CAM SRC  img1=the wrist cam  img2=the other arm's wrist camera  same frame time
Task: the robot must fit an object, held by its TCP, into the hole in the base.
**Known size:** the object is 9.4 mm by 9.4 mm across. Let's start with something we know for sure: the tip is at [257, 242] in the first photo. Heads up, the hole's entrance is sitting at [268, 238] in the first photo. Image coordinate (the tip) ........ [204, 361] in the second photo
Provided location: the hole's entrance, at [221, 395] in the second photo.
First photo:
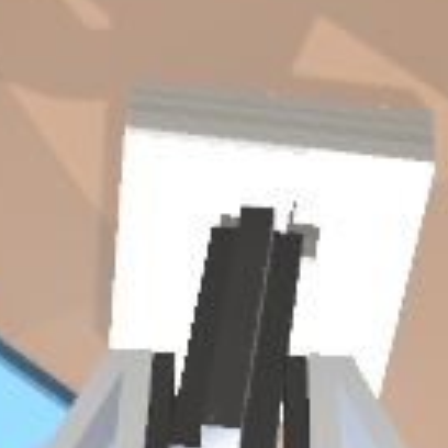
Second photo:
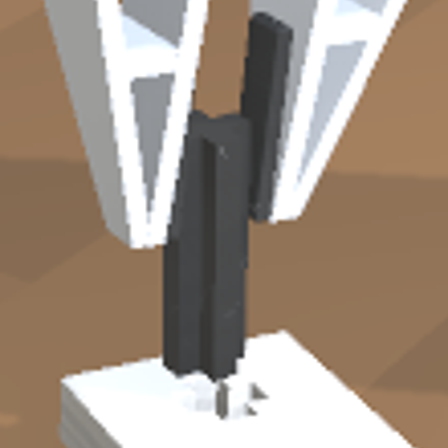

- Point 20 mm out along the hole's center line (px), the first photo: [260, 371]
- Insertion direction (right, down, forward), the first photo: [0.08, -0.69, 0.72]
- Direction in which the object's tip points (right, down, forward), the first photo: [0.14, -0.68, 0.72]
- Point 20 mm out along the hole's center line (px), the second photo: [233, 247]
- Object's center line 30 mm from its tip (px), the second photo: [207, 134]
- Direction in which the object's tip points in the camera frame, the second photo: [0.09, 0.82, 0.57]
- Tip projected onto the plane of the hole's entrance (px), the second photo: [202, 388]
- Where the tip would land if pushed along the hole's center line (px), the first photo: [258, 219]

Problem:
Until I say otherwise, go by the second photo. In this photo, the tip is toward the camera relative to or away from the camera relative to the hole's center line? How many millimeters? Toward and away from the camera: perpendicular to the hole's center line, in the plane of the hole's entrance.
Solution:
Away, 1.5 mm

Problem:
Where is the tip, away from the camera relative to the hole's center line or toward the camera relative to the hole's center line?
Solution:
Away

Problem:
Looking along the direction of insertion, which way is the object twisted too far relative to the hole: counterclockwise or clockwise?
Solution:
counterclockwise

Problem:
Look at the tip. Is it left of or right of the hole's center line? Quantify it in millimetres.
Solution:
Left, 2.4 mm

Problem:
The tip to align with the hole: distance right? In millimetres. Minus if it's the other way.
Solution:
2.4

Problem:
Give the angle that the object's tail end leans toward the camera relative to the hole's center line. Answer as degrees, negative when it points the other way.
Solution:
2

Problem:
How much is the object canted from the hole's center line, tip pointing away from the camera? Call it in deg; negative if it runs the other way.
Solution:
2

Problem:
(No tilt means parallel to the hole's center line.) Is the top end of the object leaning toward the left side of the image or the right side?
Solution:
Left side

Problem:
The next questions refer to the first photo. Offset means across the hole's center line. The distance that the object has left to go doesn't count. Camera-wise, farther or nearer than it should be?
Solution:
Nearer

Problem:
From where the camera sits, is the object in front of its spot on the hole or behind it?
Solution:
in front
